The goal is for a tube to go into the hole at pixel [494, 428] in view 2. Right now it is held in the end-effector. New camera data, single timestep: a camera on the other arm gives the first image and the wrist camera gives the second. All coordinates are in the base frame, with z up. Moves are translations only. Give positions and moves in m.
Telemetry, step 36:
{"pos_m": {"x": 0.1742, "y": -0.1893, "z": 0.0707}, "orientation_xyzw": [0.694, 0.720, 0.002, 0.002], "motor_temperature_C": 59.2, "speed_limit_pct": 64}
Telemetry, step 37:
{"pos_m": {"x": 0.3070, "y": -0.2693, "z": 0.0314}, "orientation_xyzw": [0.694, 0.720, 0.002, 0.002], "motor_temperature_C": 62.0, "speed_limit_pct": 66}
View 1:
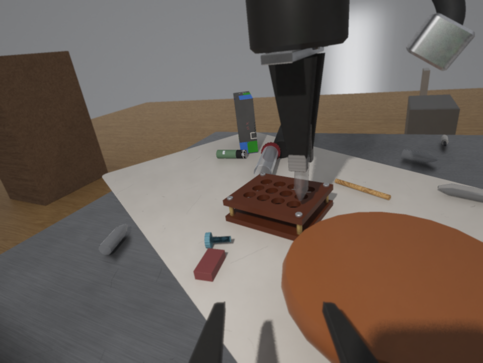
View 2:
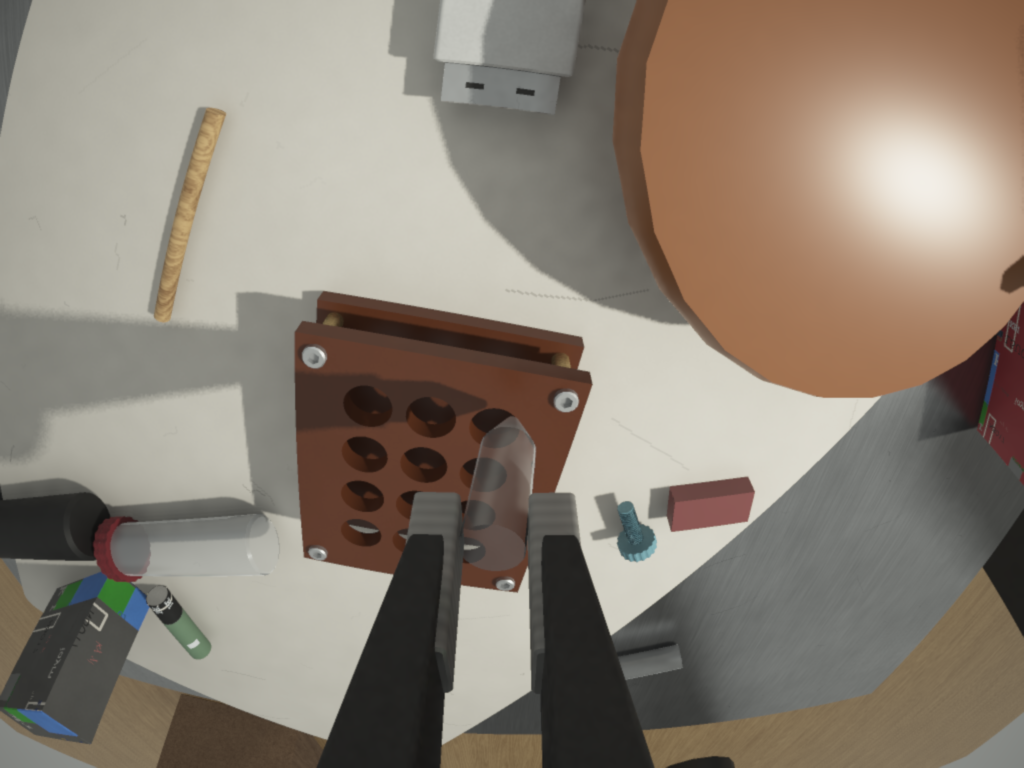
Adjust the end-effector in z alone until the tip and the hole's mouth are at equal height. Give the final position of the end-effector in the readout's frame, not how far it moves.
{"x": 0.3070, "y": -0.2693, "z": 0.0238}
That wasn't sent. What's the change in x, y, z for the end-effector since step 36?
{"x": 0.1328, "y": -0.0800, "z": -0.0393}
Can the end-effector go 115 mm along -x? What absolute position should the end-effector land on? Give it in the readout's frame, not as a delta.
{"x": 0.1920, "y": -0.2693, "z": 0.0314}
